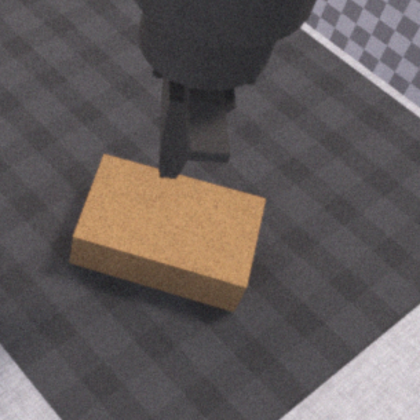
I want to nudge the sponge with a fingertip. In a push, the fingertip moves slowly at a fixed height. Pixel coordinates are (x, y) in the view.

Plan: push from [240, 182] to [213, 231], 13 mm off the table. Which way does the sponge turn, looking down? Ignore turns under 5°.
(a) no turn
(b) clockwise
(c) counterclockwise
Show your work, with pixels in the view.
In the view, it goes mostly down.
The center of mass is at [167, 230].
The push's line passes right of the center of mass.
Pushing down, right of the center of mass, turns it clockwise.
Answer: b
